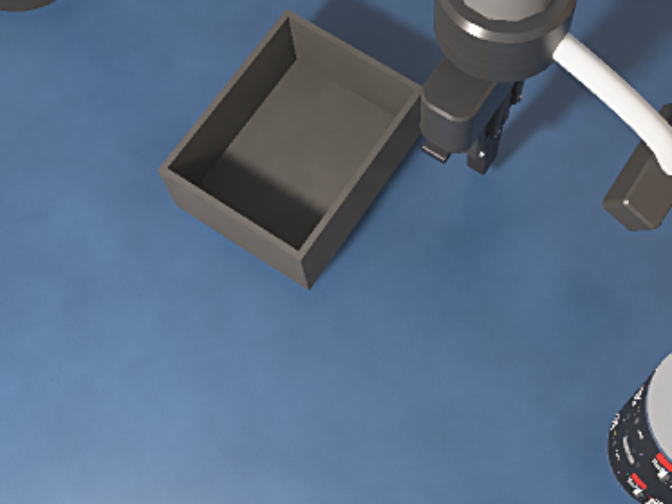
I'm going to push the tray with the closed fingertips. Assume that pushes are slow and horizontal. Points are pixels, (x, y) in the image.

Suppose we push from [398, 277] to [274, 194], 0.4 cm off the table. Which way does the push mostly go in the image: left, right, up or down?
left

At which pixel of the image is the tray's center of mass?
[298, 152]

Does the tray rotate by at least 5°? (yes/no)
yes
